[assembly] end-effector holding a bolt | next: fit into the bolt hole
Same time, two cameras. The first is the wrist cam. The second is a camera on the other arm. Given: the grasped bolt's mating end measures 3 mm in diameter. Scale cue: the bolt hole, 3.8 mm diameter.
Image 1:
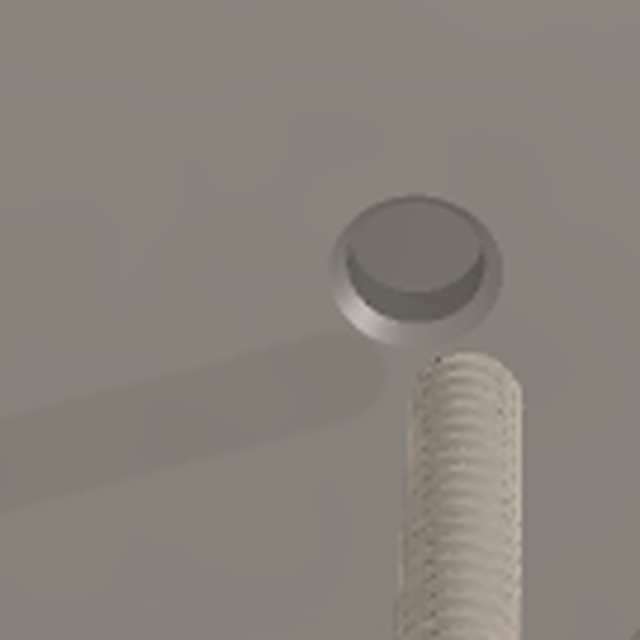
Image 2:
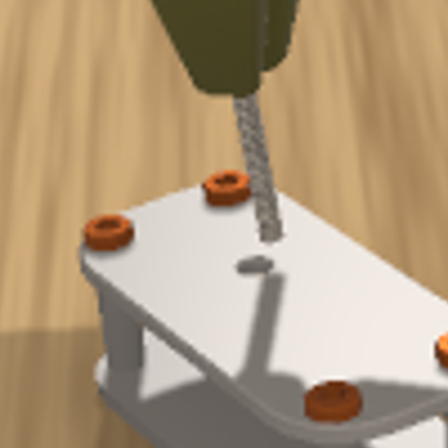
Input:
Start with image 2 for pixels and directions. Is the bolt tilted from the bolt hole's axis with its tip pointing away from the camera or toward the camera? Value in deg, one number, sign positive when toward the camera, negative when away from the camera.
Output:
1
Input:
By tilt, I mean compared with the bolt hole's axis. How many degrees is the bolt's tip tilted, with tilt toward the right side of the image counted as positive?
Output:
5°
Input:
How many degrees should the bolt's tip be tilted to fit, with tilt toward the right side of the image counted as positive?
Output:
-5°
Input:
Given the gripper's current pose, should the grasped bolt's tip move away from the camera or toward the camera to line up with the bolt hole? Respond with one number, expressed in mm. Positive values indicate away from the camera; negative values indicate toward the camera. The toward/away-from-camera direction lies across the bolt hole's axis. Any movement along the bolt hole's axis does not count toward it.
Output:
0
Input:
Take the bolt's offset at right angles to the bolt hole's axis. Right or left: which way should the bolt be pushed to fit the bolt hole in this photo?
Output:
It should be pushed to the left.
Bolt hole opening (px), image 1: (415, 272)
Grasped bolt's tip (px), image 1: (466, 397)
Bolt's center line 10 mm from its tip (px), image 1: (458, 602)
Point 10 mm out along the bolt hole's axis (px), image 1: (412, 486)
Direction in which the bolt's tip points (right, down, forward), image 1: [0.03, -0.24, 0.97]
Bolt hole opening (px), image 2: (254, 266)
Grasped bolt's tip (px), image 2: (272, 238)
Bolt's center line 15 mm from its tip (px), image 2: (249, 121)
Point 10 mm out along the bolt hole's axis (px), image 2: (246, 188)
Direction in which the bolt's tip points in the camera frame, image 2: [0.23, 0.78, 0.58]
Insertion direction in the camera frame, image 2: [0.15, 0.79, 0.60]
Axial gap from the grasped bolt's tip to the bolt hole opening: 3 mm
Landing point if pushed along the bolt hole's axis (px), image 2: (274, 261)
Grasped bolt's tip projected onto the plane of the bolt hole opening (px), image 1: (466, 333)
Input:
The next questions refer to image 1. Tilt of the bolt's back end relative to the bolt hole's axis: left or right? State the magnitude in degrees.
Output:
Left, 1°
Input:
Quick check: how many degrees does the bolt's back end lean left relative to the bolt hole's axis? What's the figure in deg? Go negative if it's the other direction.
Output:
1
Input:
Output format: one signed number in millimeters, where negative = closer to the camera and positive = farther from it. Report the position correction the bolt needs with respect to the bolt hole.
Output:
-2
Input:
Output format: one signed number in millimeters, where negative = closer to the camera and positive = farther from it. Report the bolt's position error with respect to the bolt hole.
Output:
2
